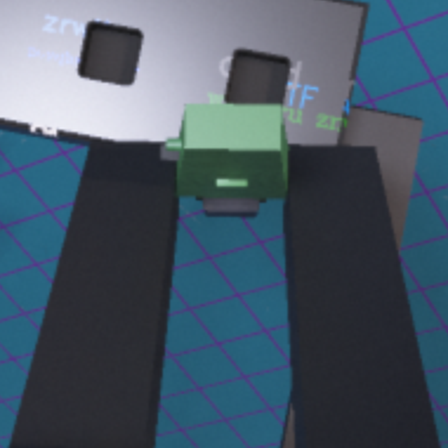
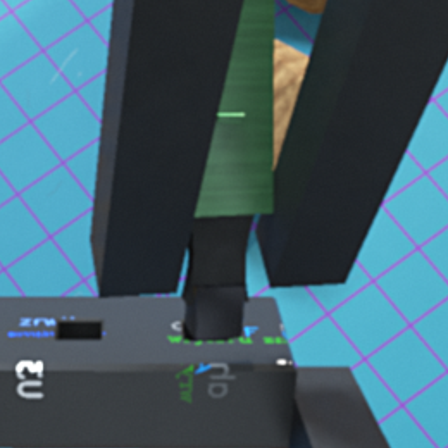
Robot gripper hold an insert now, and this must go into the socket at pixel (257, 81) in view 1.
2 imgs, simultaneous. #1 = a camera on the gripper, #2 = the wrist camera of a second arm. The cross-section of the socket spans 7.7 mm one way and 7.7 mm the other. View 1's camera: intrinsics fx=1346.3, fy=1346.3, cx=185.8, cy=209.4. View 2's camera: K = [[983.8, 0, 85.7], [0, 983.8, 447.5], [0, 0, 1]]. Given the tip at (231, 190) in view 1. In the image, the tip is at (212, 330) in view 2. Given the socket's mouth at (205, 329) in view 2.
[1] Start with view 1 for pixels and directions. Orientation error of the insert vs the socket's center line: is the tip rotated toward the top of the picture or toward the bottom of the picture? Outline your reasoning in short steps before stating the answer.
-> Tip at (231, 190)
50 mm back along its center line: (233, 127)
If it were straight, that would be at (224, 168)
The difference has a component of 41.6 px toward the top of the picture
At about 10.03 px/mm, that's 41.6 / 10.03 = 4.1 mm
Its tail end leans asin(4.1 / 50) = 5° that way, so its tip points toward the bottom of the picture
So: Down
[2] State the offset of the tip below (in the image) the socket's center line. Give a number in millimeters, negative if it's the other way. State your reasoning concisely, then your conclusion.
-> Tip at (231, 190), socket at (257, 81)
Gap along the axis ≈ 8.0 mm
Pushed straight in, it lands at (232, 193)
Its miss has a component of 111.9 px toward the bottom of the picture
Scale that way ≈ 7.0 px/mm
Offset = 111.9 / 7.0 = 16.0 mm
So: 16.0
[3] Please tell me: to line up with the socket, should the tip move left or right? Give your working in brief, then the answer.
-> Tip at (231, 190), socket at (257, 81)
Gap along the axis ≈ 8.0 mm
Pushed straight in, it lands at (232, 193)
Its miss has a component of 25.5 px left
Scale that way ≈ 7.02 px/mm
Offset = 25.5 / 7.02 = 3.6 mm
So: Right
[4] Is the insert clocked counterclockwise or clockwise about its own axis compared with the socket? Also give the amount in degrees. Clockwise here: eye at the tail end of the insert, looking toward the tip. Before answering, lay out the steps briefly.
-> Across its tip, its midline runs from (204, 190) to (258, 191)
Matched to the socket, that would run from (205, 185) to (257, 196)
So it's rolled about 10° counterclockwise
So: 10° counterclockwise
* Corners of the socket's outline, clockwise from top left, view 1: (236, 49), (289, 59), (279, 112), (225, 102)
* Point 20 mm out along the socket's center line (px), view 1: (258, 61)
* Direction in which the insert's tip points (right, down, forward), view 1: [0.03, 0.11, 0.99]
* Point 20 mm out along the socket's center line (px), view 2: (212, 215)
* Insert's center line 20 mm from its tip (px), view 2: (220, 197)
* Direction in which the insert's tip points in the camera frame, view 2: [0.01, 0.88, 0.48]
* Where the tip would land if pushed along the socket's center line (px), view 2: (209, 376)
